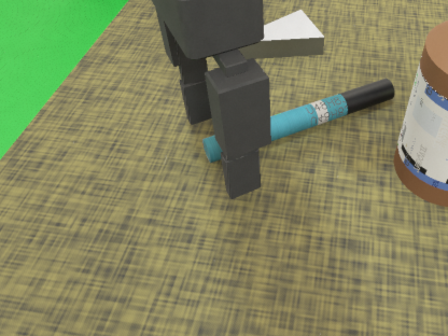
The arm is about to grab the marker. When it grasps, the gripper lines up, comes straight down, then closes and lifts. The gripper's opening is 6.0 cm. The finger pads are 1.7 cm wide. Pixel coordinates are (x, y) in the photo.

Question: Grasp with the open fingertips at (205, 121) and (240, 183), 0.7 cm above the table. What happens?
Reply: It's held firmly, and lifts cleanly.
